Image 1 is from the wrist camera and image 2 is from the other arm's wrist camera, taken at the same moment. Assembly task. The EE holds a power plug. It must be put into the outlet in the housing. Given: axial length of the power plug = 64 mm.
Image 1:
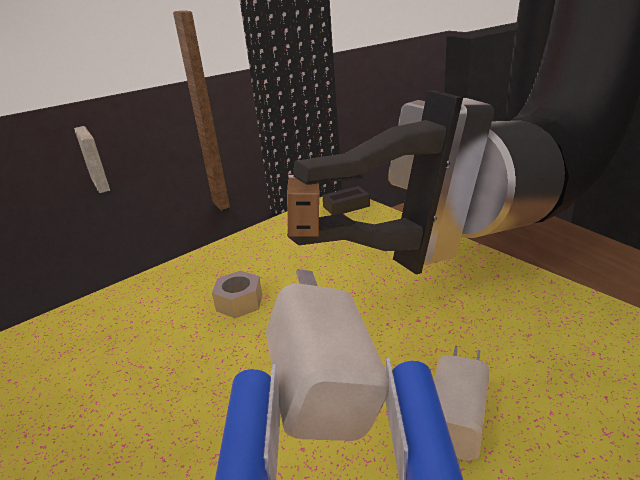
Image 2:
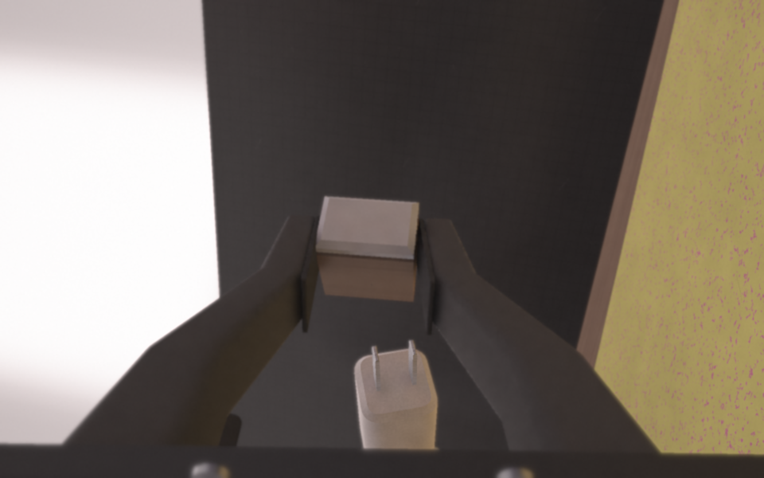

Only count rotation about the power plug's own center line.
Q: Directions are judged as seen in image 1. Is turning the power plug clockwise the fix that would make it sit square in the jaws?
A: No
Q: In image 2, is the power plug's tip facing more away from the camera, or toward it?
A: Toward
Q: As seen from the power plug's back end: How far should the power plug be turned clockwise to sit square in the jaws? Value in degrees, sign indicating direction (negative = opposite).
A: -21.1
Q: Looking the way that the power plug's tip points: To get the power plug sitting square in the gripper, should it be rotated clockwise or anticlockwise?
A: Anticlockwise
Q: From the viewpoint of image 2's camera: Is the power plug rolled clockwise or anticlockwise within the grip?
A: Anticlockwise
